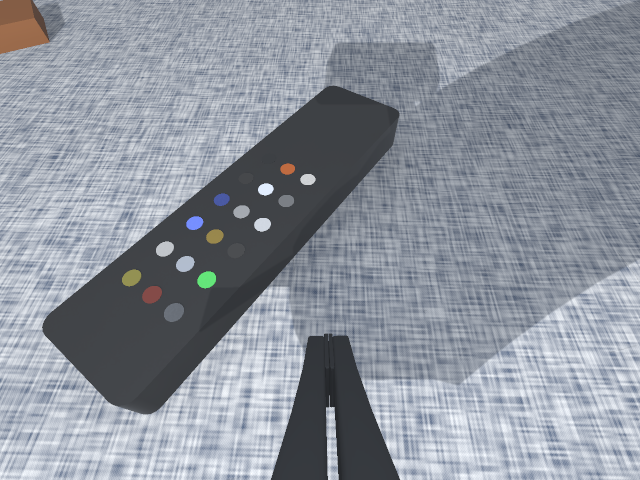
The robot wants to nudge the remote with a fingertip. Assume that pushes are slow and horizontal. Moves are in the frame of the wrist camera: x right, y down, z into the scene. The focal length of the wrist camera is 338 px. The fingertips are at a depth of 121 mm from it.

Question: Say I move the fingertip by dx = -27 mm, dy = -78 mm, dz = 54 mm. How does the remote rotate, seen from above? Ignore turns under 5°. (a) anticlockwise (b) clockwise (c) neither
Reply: a

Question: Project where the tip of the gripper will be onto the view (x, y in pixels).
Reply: (272, 164)

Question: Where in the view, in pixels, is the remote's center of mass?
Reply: (263, 208)

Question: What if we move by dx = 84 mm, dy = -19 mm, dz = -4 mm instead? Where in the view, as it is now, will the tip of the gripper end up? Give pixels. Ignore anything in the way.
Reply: (573, 300)
